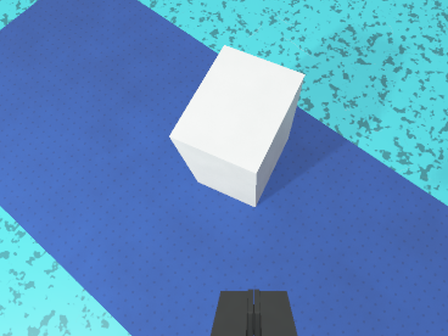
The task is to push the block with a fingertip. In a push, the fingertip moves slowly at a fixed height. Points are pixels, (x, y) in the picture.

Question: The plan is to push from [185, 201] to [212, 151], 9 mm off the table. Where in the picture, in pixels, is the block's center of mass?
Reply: [242, 137]

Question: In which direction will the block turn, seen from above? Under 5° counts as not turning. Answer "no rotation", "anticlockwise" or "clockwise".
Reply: clockwise
